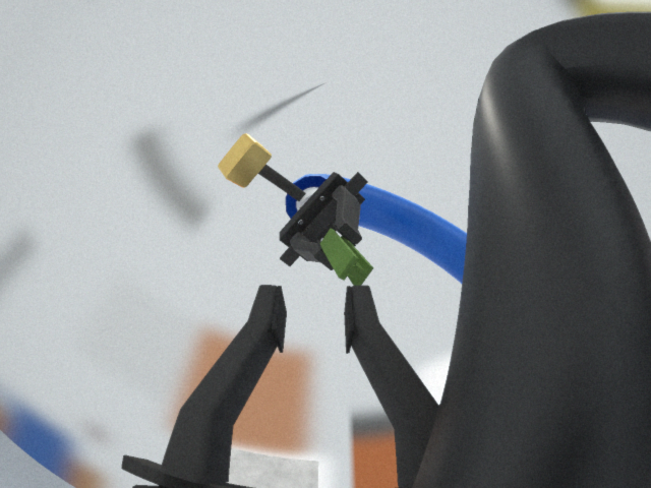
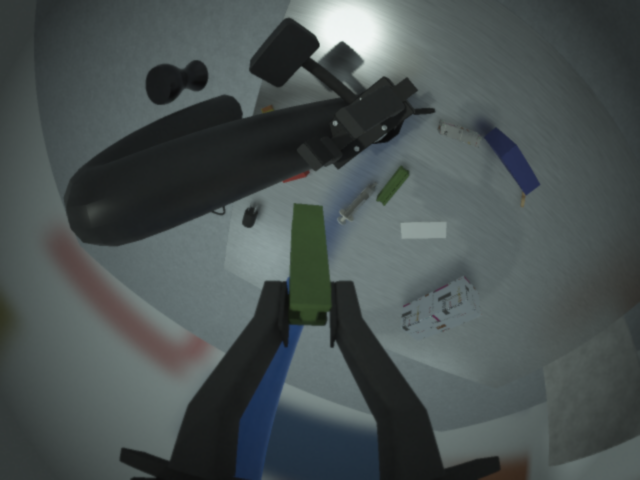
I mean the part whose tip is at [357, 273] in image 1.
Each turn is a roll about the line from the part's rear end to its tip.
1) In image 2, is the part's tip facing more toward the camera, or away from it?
Away

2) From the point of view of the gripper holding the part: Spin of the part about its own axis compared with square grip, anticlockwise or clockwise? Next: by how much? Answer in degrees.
8 degrees clockwise

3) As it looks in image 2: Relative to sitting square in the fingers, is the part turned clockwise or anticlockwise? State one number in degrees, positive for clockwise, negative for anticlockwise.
8

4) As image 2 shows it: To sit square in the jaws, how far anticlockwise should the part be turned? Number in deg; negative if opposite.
8

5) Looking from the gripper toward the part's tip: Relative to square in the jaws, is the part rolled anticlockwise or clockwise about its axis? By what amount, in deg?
8 degrees clockwise
